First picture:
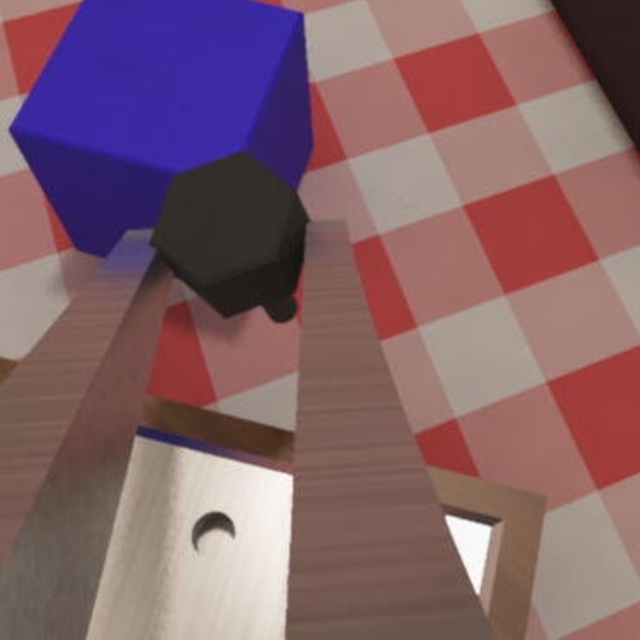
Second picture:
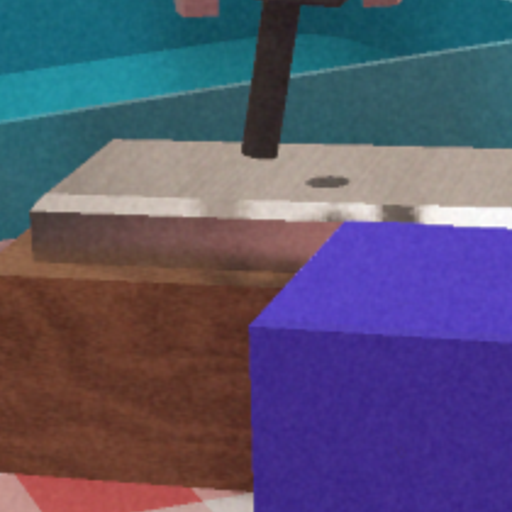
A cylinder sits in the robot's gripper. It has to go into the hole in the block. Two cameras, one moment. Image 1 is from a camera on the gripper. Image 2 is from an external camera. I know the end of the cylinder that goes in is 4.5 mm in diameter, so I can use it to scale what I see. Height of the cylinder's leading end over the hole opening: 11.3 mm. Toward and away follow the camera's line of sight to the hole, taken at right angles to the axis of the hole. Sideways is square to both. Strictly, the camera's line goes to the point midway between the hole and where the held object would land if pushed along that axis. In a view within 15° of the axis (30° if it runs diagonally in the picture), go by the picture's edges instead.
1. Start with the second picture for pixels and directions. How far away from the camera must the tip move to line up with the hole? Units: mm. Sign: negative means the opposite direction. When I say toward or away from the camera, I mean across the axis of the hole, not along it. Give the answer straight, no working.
28.1

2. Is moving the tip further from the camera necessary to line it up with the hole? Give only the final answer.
Yes

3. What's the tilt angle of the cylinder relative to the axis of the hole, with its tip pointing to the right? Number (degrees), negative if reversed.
-10

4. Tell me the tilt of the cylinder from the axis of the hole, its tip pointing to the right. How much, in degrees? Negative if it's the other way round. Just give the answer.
-10
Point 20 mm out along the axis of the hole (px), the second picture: (326, 30)
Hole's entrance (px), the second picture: (327, 182)
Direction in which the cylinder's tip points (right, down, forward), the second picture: [-0.11, 0.88, 0.45]
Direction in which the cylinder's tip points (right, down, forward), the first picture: [0.12, 0.52, 0.85]
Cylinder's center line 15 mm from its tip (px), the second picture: (277, 29)
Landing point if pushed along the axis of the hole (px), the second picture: (261, 245)
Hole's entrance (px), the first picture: (213, 534)
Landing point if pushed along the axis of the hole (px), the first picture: (287, 336)
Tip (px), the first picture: (282, 308)
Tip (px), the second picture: (259, 154)
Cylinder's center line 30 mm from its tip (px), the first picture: (222, 215)
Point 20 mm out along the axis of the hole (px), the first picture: (192, 504)

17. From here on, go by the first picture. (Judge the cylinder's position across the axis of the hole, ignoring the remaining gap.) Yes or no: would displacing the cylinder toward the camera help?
Yes

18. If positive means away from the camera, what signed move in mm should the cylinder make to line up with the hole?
-22.7 mm

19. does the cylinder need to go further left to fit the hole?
yes
